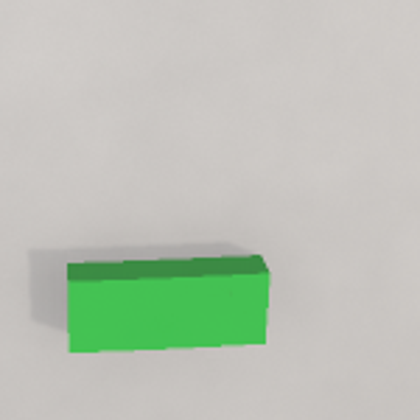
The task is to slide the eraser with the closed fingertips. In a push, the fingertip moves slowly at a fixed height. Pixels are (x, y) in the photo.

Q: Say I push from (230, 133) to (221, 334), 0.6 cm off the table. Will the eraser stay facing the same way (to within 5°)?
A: No.
